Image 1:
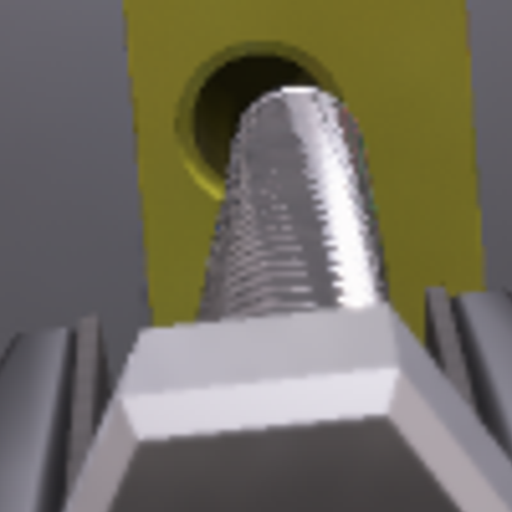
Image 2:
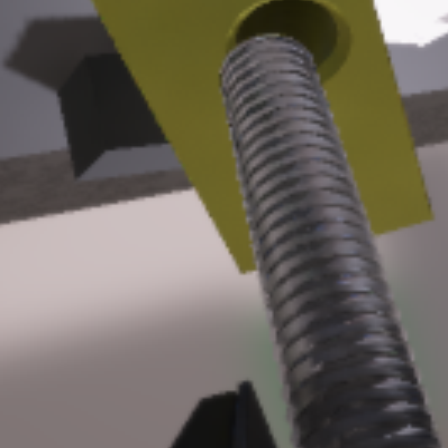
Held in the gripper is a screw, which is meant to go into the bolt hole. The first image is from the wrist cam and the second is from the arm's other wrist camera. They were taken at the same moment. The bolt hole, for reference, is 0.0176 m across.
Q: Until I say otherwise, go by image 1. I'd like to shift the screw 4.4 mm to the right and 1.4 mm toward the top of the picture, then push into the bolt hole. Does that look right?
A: No. That move goes the wrong way. Swing the screw's tail end 3 degrees to the right, pivoting on its tip. Move the screw 4.4 mm to the left and 1.4 mm toward the top of the picture. Then guide it straight in.

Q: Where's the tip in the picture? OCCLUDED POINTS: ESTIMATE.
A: [298, 149]

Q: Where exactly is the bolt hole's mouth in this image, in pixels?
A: [261, 125]

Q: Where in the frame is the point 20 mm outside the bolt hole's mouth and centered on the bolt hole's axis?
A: [264, 165]

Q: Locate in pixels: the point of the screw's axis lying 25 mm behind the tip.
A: [297, 212]

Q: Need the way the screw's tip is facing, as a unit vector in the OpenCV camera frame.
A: [0.04, -0.11, 0.99]

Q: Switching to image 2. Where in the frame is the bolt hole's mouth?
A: [288, 46]

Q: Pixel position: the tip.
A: [266, 70]

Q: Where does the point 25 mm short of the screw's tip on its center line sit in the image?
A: [294, 176]

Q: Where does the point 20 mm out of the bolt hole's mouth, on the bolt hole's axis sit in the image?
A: [306, 125]

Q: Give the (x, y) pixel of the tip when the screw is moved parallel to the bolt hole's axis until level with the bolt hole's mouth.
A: [261, 46]

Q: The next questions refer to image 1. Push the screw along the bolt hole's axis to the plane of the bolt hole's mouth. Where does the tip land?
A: [296, 136]

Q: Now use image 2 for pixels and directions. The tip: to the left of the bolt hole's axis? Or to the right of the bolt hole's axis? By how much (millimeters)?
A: 4.4 mm left
